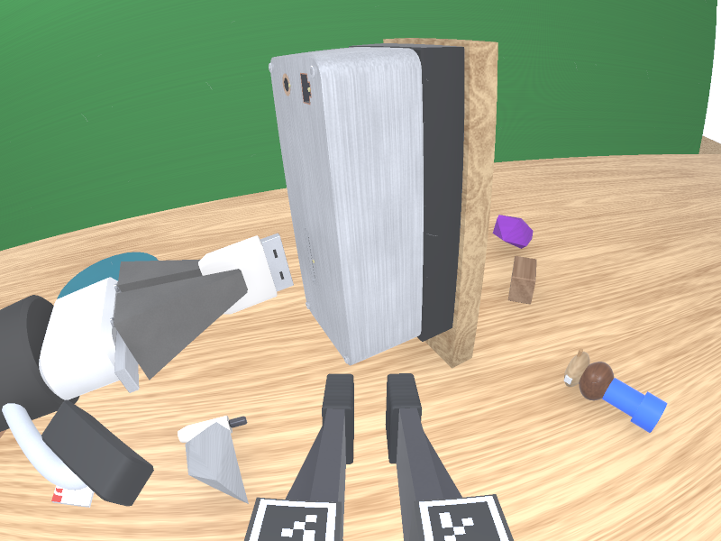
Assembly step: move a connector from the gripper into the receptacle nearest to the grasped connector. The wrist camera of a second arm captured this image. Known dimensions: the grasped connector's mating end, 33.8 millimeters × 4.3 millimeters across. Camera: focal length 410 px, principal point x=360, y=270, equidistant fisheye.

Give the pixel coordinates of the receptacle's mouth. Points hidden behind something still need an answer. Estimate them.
x=310, y=257

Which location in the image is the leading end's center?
x=286, y=259

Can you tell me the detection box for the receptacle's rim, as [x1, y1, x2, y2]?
[304, 228, 315, 284]

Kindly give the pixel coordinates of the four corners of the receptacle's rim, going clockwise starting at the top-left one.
x=304, y=228, x=307, y=232, x=315, y=284, x=312, y=280

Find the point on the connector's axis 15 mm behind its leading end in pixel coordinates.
x=261, y=269

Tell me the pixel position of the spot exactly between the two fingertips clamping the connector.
x=242, y=274

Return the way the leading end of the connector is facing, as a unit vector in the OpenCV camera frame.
[0.89, -0.35, 0.28]

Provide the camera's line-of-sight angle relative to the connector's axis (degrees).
82.6

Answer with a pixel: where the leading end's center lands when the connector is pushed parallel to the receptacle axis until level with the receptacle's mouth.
x=306, y=253

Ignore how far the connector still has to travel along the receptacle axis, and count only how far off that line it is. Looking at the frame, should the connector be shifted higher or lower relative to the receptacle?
Lower

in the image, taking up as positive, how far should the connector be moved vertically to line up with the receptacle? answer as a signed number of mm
-2.8 mm

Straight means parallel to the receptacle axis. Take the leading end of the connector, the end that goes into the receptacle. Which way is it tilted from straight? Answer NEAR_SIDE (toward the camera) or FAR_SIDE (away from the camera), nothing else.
NEAR_SIDE

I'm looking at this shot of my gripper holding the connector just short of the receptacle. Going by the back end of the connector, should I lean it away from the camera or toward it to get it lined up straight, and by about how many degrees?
Toward the camera, 4.2°

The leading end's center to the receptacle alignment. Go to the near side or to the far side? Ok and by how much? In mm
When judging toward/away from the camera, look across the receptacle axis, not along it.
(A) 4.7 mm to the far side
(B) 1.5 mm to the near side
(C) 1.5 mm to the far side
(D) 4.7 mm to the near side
D

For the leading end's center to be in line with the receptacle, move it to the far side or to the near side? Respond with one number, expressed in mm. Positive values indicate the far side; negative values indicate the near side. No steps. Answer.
-4.7
